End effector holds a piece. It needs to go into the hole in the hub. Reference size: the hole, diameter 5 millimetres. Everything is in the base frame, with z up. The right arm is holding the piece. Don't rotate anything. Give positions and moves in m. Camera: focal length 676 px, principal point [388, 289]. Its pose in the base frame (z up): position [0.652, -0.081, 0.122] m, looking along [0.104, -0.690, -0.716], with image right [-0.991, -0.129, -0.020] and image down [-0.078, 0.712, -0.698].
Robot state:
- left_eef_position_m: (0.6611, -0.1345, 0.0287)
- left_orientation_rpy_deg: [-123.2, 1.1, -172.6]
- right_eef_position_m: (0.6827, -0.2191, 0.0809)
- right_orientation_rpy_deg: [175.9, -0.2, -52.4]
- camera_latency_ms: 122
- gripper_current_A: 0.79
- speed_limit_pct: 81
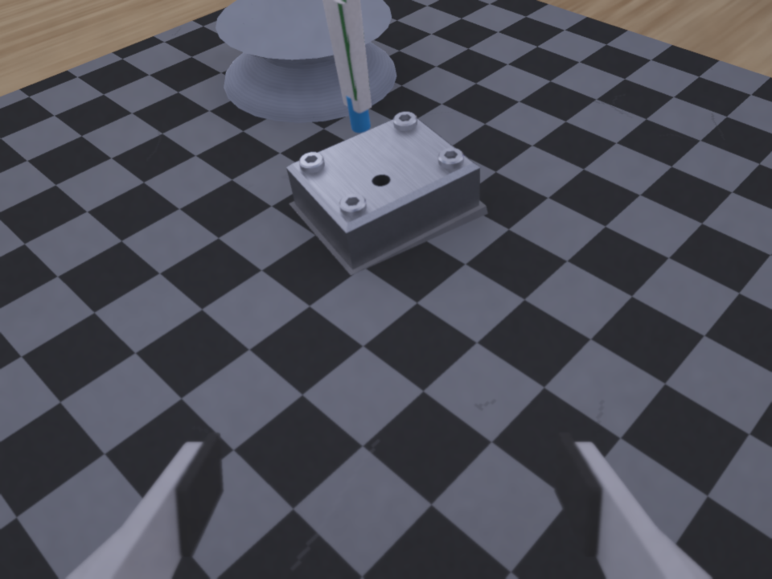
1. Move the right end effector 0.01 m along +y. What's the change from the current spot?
(0.0000, 0.0100, 0.0000)
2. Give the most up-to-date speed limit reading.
81%
